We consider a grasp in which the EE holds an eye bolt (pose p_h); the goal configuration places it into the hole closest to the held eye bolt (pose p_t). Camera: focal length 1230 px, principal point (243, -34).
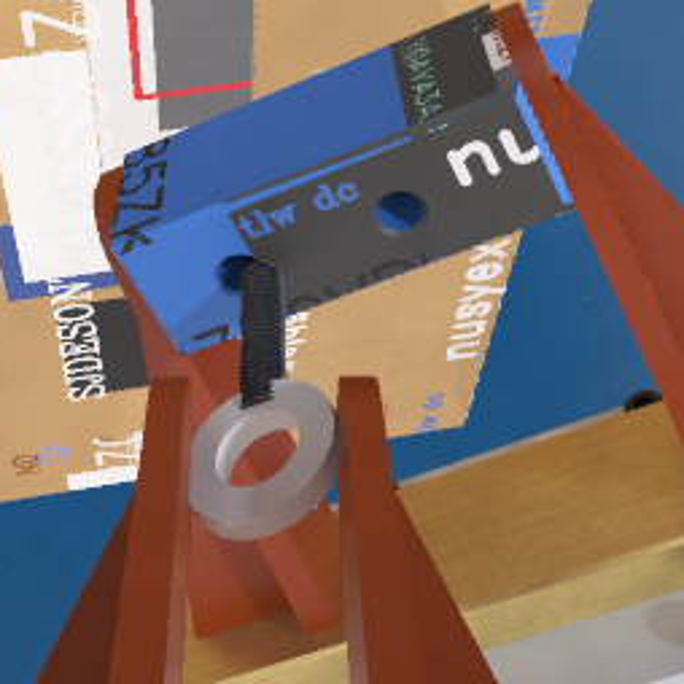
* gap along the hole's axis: 0.2 mm
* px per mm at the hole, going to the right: 10.8
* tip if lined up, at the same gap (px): (240, 276)
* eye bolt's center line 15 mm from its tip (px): (263, 397)
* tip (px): (262, 277)
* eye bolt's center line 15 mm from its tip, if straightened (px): (263, 397)
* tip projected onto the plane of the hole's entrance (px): (262, 276)
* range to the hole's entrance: 11.8 cm

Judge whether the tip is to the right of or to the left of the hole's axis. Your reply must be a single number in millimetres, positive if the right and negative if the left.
2.1
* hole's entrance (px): (240, 275)
